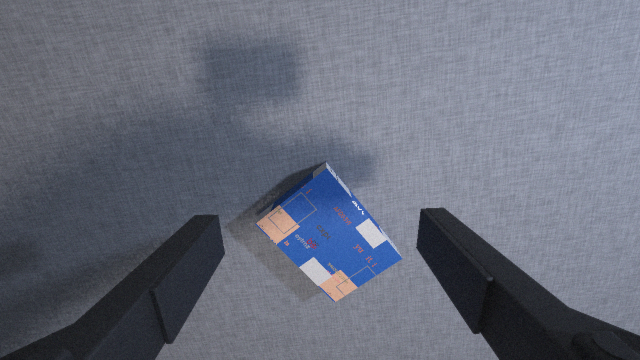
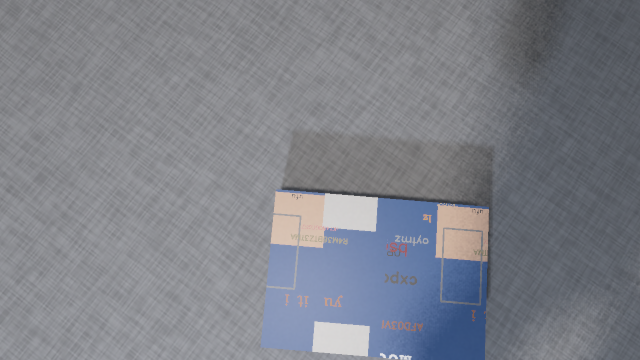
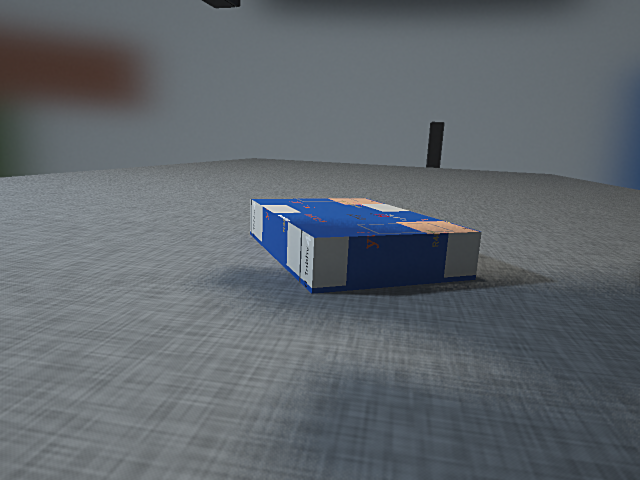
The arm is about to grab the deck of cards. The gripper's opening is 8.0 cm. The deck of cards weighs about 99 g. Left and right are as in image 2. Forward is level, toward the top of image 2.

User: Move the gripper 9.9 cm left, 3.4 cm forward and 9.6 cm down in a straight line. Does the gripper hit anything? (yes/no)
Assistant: yes
